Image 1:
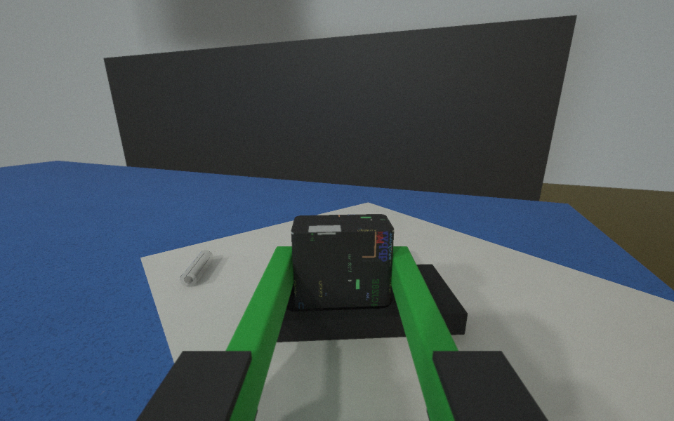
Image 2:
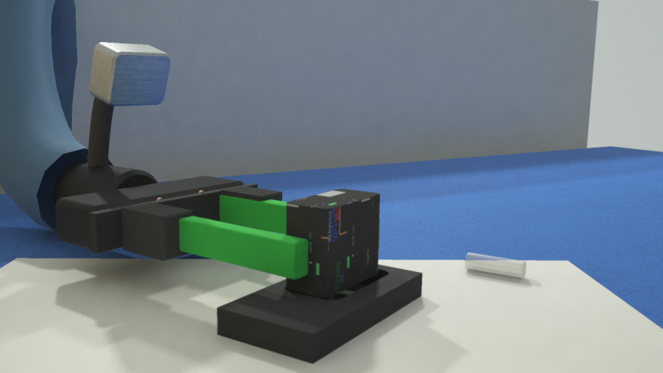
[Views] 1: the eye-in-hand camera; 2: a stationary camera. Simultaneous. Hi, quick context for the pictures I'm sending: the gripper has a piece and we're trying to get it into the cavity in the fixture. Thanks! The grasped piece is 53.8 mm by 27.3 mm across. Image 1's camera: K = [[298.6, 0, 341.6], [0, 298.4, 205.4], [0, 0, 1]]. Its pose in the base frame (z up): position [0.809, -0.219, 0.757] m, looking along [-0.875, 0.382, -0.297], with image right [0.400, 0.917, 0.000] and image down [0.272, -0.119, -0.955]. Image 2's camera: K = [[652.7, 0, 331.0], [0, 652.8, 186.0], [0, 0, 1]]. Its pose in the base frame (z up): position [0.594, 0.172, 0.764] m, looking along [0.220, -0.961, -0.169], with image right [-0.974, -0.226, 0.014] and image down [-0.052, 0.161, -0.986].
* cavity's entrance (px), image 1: [337, 292]
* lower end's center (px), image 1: [341, 293]
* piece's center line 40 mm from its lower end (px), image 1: [341, 230]
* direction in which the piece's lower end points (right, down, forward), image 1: [0.00, 0.96, 0.30]
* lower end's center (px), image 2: [333, 280]
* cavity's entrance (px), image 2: [338, 280]
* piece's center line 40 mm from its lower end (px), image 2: [334, 207]
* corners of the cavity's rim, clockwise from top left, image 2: [279, 288], [342, 261], [393, 271], [334, 302]
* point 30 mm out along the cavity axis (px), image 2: [339, 225]
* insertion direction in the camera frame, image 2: [-0.01, 0.99, 0.17]
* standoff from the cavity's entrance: 0 mm
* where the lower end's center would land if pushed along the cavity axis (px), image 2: [333, 280]
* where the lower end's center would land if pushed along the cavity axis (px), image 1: [341, 293]
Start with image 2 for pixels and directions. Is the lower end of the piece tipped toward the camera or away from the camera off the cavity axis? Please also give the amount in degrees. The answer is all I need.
0°
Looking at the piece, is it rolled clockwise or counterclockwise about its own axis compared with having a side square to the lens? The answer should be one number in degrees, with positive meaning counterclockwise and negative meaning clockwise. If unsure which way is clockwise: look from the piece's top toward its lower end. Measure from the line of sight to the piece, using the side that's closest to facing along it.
-33
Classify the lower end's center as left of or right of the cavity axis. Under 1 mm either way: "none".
left
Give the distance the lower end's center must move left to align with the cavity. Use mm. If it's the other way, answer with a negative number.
-3
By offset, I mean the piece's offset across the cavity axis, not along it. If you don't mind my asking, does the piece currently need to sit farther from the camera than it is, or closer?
farther
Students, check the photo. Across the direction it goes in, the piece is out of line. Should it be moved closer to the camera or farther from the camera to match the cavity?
Farther
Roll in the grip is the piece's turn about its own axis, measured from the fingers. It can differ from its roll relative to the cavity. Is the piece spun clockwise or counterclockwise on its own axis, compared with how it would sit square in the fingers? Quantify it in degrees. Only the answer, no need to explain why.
counterclockwise, 3°
